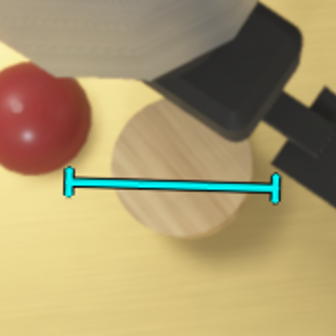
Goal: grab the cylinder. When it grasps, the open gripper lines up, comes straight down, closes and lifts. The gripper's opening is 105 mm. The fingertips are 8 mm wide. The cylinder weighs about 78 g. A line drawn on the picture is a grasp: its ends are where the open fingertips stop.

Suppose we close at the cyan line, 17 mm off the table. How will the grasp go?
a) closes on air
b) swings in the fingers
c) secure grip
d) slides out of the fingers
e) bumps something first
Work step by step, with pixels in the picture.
Open fingertips: (69, 182) and (275, 188)
Way in: clear.
The fingers overlap it by 18 mm from their tips.
Width at the pads: 67 mm
Once gripped, the pads press on it about 5° from head-on.
Weight: about 78 g
Center of mass: (184, 169), 8 mm horizontally from the middle of where it's gripped
The pads can hold that.
Answer: c
